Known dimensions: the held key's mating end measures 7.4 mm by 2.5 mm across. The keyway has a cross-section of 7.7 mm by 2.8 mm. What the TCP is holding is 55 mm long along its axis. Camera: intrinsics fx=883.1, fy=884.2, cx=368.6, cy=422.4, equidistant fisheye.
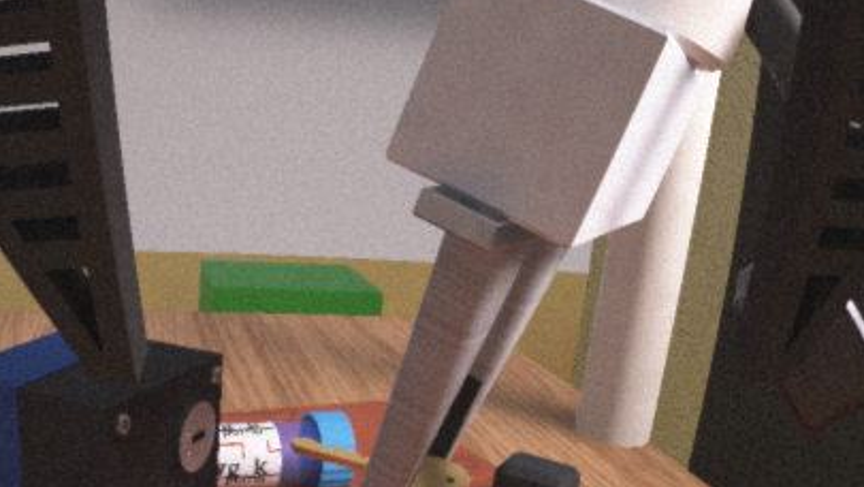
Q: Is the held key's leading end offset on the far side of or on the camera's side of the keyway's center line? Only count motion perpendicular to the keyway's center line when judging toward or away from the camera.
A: far side
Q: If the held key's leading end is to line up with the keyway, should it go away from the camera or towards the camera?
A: towards
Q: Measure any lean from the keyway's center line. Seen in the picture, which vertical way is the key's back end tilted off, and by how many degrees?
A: Down, 2.0°
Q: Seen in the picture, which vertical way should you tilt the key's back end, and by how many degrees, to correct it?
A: Up, 2.0°
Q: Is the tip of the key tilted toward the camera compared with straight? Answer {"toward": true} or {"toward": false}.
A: {"toward": false}
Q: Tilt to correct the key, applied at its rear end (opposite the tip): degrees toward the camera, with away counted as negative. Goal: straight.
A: -4.7°
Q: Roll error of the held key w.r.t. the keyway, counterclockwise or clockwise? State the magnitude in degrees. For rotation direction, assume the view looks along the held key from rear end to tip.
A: Hard to tell from this view: probably between 25.0 deg clockwise and 16.0 deg counterclockwise. A closer look or another angle would help.
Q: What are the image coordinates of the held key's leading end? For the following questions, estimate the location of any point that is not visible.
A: (292, 443)
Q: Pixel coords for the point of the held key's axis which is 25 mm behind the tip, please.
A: (368, 463)
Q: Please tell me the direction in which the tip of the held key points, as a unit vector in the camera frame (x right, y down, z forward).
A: [-0.90, -0.23, 0.37]
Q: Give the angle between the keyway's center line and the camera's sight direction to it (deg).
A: 62.7
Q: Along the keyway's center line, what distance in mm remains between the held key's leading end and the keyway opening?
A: 27.7 mm
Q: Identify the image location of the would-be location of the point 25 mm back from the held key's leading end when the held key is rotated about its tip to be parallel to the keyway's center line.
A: (371, 461)
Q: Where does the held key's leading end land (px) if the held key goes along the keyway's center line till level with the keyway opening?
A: (211, 424)
